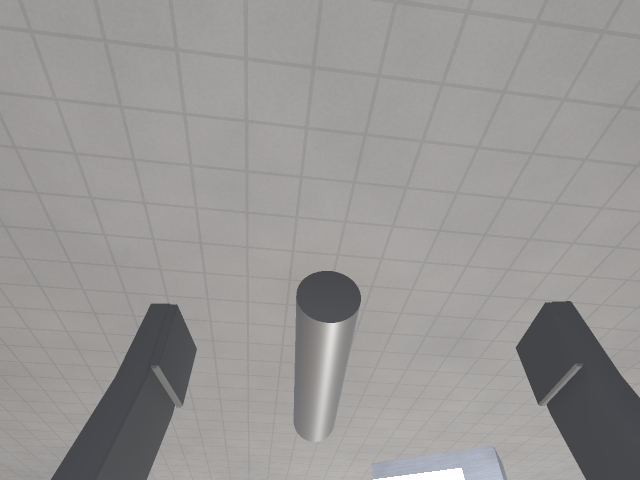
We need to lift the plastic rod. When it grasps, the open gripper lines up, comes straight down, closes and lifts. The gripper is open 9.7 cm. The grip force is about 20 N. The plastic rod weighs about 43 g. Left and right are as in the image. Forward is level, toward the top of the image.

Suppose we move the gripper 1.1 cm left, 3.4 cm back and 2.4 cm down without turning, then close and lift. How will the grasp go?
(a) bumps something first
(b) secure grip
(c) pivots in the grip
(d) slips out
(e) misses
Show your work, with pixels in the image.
Open fingertips: (196, 322) and (444, 320)
Their height above the table: 1.1 cm
Way in: clear.
The fingers overlap it by 1.3 cm from their tips.
Width at the pads: 2.3 cm
Once gripped, the pads press on it head-on.
Weight: about 43 g
Center of mass: (319, 371), 3.9 cm horizontally from the middle of where it's gripped
The pads can hold that.
Answer: b

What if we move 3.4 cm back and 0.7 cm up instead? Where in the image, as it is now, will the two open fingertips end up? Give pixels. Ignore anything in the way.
(207, 402) and (498, 401)

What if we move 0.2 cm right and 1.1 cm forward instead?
(187, 305) and (551, 303)

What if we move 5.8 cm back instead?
(223, 410) and (472, 409)

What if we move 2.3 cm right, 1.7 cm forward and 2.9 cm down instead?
(272, 217) and (587, 215)

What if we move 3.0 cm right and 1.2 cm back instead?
(294, 349) and (610, 348)
